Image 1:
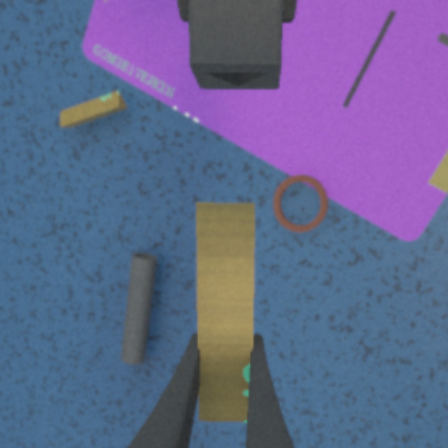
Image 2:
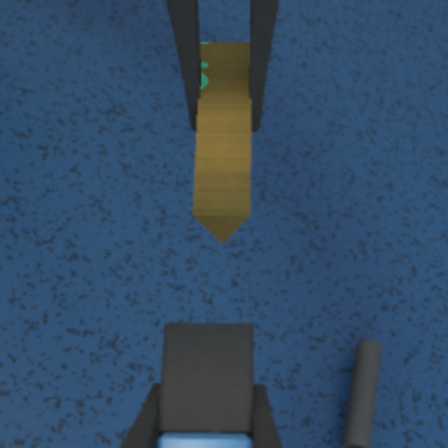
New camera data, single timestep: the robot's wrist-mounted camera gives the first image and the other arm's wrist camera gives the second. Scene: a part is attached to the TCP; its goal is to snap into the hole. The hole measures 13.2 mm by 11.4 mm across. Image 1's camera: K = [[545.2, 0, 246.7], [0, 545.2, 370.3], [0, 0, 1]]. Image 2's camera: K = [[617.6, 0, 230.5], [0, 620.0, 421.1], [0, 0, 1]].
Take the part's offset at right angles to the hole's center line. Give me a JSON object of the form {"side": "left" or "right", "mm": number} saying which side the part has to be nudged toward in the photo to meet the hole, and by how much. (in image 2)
{"side": "left", "mm": 1}

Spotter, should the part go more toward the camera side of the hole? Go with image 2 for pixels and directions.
No

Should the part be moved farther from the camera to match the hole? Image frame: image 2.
Yes

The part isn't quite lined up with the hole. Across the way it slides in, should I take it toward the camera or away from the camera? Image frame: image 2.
away
